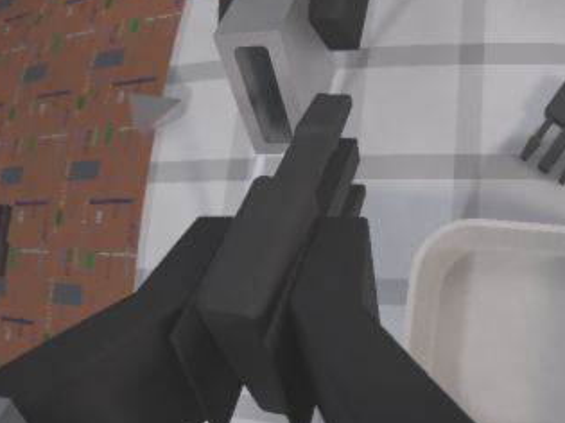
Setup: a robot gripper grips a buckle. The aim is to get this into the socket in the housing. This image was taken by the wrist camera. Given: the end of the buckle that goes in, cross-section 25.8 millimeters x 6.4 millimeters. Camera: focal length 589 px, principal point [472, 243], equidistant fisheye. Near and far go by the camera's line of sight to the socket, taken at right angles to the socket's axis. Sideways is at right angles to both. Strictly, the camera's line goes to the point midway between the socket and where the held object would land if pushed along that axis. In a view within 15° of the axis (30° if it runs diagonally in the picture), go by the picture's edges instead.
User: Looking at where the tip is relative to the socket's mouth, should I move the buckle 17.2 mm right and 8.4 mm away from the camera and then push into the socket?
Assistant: Not yet. That move goes the wrong way. Swing the buckle's back end 7° right and 3° away from the camera, pivoting on its tip. Move the buckle 17.2 mm left and 8.4 mm away from the camera. Then guide it straight in.
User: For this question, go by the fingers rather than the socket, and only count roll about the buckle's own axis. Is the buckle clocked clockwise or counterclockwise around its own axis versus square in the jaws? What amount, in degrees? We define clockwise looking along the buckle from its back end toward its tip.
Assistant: 0°
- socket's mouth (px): [265, 98]
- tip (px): [342, 146]
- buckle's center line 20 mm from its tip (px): [309, 227]
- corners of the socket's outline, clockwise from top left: [231, 47], [266, 45], [295, 143], [264, 143]
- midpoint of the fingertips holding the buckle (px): [289, 272]
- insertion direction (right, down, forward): [0.02, -0.82, 0.57]
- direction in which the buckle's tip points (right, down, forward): [0.11, -0.75, 0.66]
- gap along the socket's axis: 14.8 mm
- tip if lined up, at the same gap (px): [245, 150]
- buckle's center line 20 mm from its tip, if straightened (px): [323, 236]
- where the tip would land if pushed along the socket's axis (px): [355, 93]
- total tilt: 8°
